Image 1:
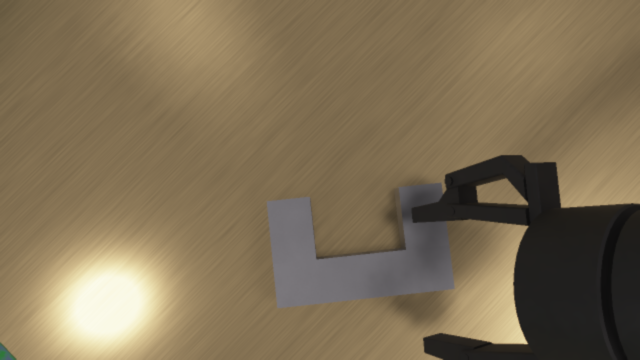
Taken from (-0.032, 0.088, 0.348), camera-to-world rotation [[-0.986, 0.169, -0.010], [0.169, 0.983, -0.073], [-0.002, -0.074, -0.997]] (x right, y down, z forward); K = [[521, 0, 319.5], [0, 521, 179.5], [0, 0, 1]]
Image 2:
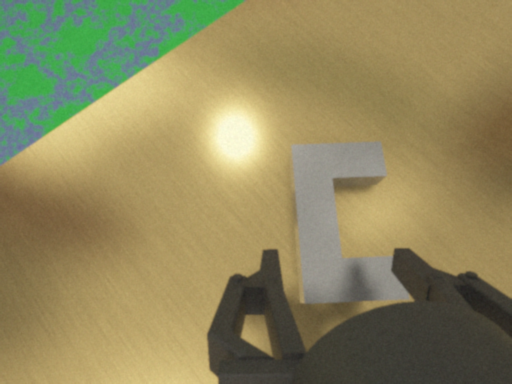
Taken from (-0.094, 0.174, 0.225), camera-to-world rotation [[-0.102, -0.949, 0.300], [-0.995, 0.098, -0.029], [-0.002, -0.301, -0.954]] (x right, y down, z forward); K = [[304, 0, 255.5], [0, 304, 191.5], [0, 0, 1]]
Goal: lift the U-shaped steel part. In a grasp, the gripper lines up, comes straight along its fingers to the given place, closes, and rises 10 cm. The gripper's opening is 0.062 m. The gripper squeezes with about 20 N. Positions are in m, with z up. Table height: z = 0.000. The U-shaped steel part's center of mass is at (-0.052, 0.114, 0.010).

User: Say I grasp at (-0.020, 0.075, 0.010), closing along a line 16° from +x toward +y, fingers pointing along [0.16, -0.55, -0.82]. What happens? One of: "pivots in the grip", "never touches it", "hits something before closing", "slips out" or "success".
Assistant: pivots in the grip
